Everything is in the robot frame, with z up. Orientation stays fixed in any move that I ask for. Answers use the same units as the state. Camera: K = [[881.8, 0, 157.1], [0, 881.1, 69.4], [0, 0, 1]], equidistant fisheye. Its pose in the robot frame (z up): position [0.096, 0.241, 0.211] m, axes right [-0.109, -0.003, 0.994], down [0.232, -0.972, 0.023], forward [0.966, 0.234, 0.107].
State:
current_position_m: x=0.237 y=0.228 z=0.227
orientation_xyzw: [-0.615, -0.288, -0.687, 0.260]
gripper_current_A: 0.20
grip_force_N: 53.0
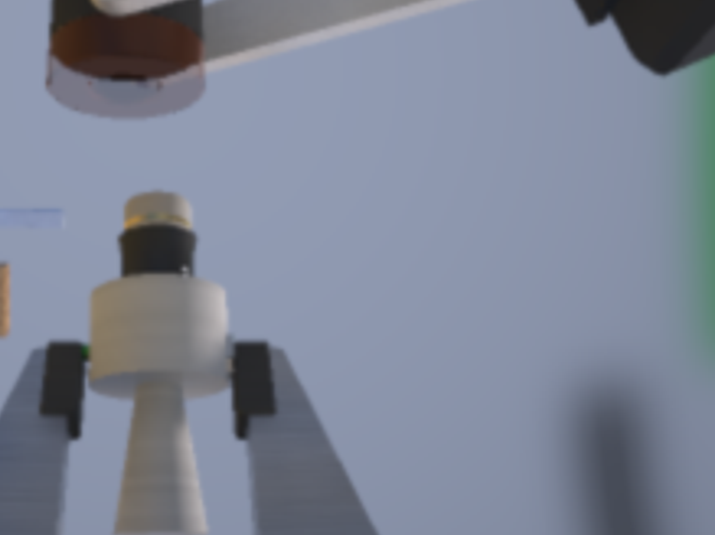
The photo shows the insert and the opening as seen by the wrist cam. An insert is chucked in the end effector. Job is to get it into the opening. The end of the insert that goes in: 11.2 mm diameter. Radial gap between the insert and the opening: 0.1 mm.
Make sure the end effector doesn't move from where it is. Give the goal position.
x=0.237 y=0.228 z=0.227

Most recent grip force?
53.0 N
